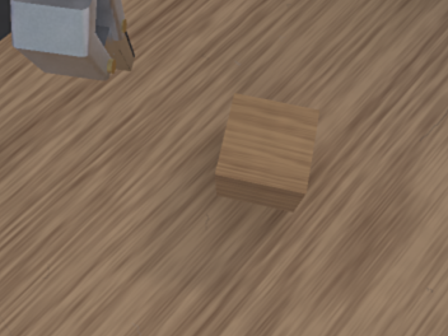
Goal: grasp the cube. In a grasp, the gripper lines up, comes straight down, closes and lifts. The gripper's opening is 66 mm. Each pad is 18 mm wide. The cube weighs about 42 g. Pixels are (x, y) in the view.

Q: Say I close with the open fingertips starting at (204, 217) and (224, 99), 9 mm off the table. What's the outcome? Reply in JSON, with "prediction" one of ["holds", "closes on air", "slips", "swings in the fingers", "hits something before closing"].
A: {"prediction": "holds"}
